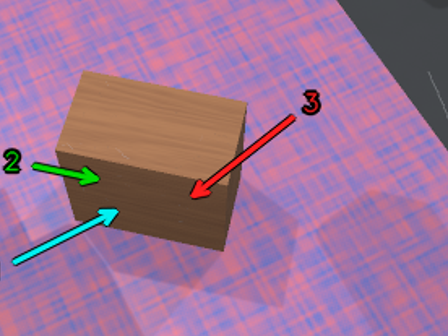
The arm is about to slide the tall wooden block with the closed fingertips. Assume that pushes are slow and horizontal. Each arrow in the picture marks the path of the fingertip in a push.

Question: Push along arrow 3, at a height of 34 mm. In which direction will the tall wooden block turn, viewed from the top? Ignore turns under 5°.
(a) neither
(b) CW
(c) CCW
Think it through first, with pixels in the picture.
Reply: The push goes from (292, 117) to (193, 195).
In the picture, it goes mostly left.
The center of mass is at (156, 164). Projected to the push's height, it's at (155, 159).
The push's line passes below the center of mass.
Pushing left, below the center of mass, turns it clockwise.
Answer: b
